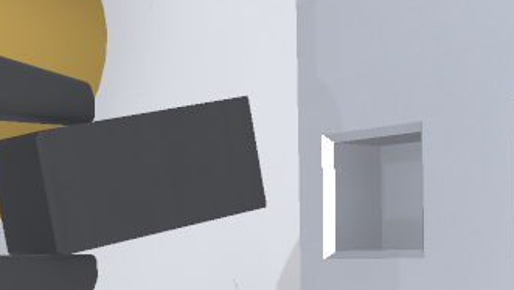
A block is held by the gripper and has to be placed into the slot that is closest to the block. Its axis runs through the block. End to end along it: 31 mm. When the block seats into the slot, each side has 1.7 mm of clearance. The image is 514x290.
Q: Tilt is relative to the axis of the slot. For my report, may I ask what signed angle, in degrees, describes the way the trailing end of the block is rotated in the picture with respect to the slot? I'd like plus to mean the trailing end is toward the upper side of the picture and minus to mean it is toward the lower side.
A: -12°
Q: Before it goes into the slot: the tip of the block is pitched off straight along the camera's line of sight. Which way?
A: Toward the lens
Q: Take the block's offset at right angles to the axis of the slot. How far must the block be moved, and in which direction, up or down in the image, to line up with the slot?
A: 5 mm down
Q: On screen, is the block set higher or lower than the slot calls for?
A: higher
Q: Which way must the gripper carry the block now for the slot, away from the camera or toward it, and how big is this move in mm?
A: Away from the camera, 6 mm.
